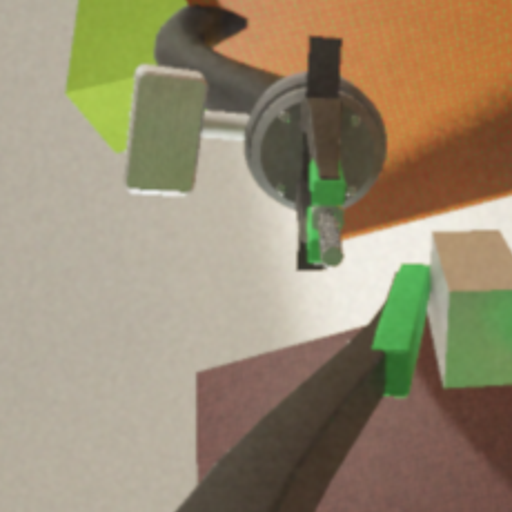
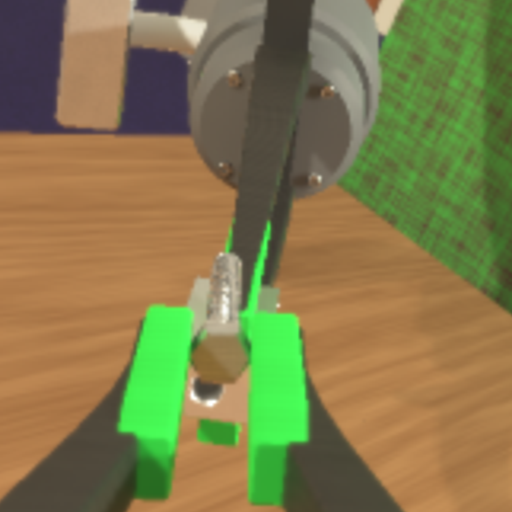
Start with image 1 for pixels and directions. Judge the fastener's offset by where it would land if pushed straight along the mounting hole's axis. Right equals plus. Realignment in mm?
32.3 mm
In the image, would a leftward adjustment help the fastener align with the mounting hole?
No
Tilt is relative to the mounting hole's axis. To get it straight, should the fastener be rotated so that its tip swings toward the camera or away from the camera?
Away from the camera
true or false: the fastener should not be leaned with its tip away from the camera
false
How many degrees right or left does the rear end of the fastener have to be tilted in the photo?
5° right.
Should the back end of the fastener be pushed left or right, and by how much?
Right, 5°
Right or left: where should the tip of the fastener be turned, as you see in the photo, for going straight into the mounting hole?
left
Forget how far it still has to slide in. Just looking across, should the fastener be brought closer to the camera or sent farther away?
farther away
